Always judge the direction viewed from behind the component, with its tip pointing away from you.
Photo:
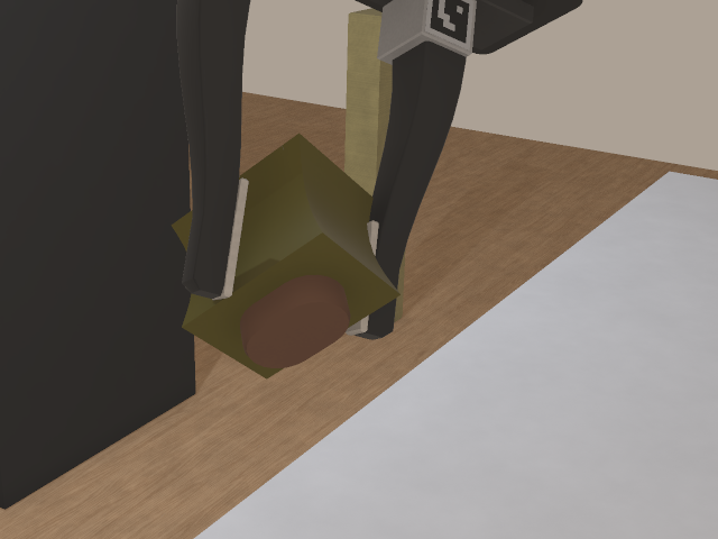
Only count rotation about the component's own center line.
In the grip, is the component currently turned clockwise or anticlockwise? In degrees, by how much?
21° anticlockwise
